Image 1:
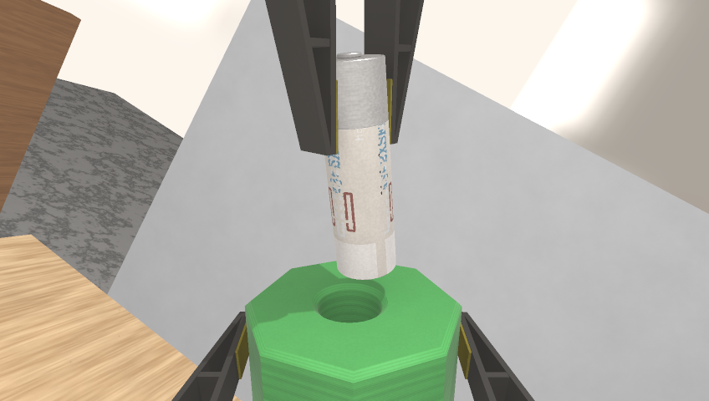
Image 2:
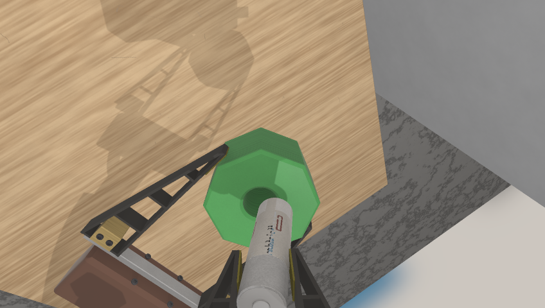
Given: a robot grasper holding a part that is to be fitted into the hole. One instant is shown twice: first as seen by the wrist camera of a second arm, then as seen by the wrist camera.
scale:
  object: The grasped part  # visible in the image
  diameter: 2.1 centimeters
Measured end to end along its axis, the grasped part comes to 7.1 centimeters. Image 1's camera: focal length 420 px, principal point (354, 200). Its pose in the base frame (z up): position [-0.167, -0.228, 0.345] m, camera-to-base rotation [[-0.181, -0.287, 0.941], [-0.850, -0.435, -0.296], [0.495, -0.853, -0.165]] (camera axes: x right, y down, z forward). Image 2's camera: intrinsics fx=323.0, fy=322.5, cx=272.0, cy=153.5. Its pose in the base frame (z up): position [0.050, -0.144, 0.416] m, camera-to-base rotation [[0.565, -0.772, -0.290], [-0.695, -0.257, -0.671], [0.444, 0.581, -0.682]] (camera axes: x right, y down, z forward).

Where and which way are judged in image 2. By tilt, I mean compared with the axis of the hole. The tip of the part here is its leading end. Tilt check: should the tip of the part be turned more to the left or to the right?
left
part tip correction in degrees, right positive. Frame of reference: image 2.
-7
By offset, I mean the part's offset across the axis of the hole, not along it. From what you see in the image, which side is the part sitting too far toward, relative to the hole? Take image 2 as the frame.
The right
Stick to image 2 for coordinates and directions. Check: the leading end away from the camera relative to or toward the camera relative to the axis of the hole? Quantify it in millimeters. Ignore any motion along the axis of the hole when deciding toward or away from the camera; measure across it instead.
toward, 0.5 mm
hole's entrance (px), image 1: (349, 301)
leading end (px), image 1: (366, 264)
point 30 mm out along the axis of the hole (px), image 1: (349, 219)
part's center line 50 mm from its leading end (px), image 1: (354, 125)
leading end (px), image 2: (275, 212)
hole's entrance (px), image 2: (260, 204)
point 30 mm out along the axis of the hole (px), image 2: (260, 232)
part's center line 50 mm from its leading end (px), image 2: (266, 270)
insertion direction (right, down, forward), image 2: [-0.04, -0.37, 0.93]
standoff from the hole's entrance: 10.8 mm
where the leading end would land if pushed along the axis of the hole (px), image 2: (274, 203)
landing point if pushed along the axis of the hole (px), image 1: (366, 291)
